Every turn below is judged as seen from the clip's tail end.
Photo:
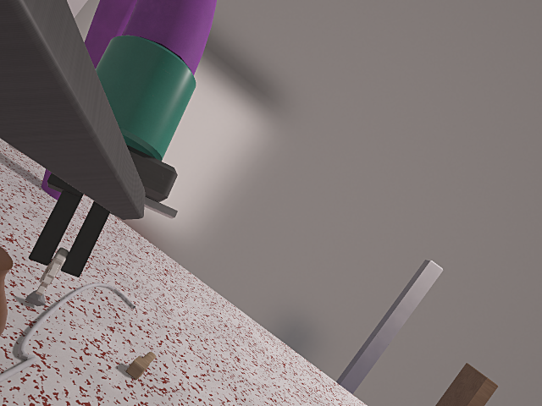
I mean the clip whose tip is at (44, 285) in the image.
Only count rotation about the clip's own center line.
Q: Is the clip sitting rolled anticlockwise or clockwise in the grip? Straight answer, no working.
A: anticlockwise
